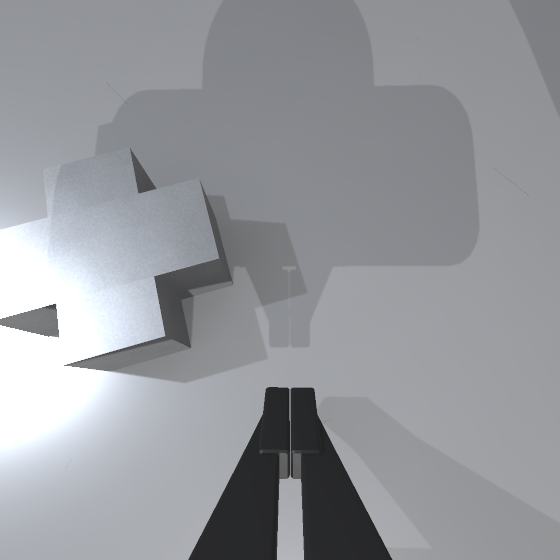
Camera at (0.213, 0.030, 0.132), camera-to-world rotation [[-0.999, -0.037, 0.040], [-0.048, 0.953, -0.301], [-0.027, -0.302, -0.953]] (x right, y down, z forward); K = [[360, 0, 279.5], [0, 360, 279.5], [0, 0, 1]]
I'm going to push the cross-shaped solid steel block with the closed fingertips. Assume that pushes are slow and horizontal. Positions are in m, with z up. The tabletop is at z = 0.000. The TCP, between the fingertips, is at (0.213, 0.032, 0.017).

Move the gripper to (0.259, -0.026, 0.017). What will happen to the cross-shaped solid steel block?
It slides, and turns counterclockwise by about 25° (seen from above).

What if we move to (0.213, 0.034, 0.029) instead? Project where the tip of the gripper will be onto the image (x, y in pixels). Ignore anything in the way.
(289, 407)

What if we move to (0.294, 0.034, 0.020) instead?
(20, 394)
